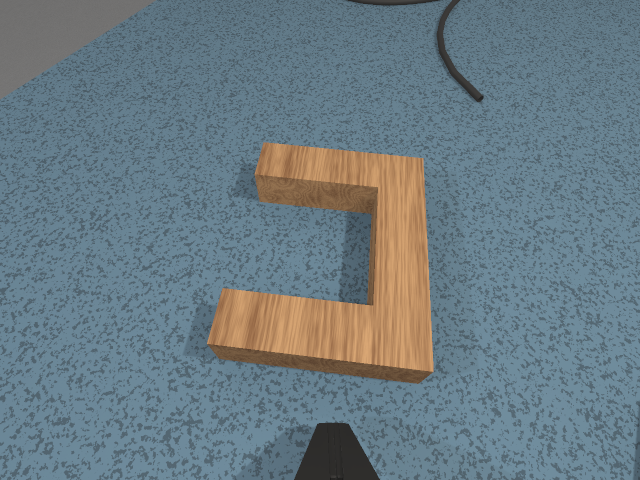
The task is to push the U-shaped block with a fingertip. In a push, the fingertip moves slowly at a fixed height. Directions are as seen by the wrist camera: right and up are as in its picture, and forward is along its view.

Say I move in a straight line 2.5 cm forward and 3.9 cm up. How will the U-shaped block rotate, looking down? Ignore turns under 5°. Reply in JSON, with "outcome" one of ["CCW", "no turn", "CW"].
{"outcome": "no turn"}

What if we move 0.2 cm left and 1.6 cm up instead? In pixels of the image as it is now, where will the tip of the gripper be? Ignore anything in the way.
(328, 391)

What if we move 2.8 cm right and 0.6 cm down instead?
(395, 442)

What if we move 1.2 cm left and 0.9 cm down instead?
(306, 448)
